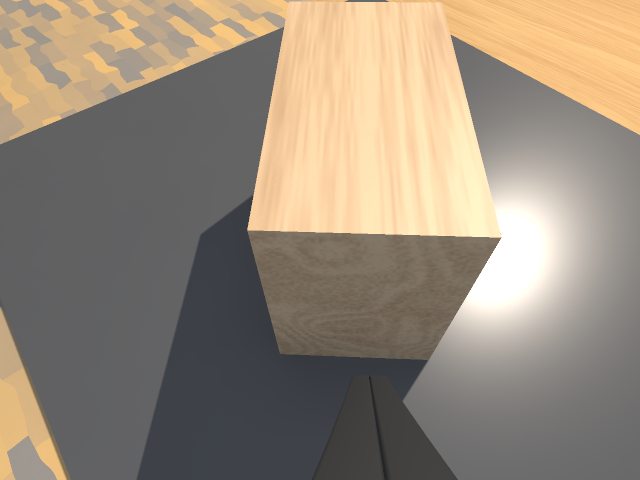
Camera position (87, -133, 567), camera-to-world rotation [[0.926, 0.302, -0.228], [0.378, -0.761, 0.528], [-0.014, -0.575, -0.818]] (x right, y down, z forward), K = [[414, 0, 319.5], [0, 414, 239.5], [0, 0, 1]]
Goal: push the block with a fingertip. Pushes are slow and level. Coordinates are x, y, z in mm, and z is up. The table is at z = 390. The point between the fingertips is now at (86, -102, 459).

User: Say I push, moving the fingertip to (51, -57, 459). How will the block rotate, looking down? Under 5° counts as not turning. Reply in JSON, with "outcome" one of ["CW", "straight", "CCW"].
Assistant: {"outcome": "CW"}

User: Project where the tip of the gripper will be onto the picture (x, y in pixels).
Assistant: (308, 218)

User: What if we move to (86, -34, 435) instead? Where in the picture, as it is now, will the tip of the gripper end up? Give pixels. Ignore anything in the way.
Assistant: (418, 240)

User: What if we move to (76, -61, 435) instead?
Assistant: (370, 288)

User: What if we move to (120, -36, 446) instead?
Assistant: (518, 256)

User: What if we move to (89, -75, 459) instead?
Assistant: (405, 302)
